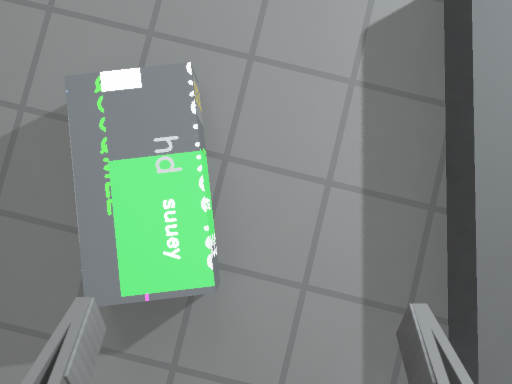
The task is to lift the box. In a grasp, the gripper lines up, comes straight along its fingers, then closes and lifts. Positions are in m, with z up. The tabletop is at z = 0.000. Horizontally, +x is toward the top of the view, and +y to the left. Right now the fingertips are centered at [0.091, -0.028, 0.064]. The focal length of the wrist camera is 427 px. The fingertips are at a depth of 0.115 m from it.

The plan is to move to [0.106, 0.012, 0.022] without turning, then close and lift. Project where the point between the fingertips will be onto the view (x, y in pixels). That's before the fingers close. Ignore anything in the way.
[144, 249]

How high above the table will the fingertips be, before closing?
0.022 m

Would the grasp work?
Yes
